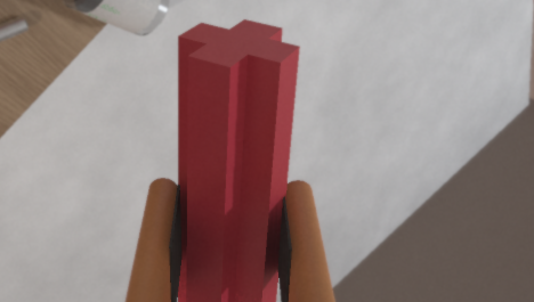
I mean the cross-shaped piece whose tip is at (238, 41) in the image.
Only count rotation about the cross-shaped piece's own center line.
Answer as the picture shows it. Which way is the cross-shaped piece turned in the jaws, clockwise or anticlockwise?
clockwise
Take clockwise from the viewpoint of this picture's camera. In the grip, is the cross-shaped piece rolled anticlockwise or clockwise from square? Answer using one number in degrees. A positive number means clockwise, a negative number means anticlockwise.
29
